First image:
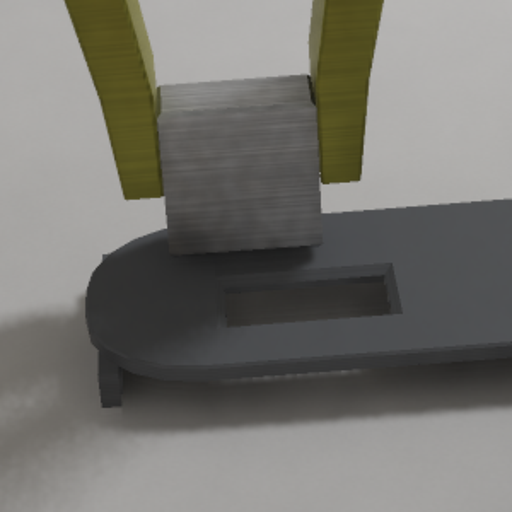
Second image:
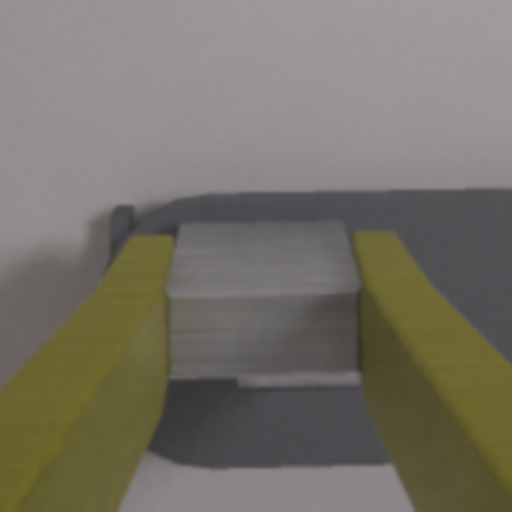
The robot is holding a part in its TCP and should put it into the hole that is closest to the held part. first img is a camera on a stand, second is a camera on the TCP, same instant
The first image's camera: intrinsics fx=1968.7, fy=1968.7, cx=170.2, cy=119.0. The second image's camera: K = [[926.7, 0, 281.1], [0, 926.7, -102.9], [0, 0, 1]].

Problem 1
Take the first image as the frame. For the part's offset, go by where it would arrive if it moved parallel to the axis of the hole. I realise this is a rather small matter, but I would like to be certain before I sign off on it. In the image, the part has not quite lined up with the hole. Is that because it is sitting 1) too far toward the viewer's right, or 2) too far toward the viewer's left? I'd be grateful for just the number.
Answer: 2
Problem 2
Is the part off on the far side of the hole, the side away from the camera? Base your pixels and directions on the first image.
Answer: Yes
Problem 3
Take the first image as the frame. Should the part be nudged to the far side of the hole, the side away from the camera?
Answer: No
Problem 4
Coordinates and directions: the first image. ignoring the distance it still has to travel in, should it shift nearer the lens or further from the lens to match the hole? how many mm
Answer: nearer the lens, 15.4 mm
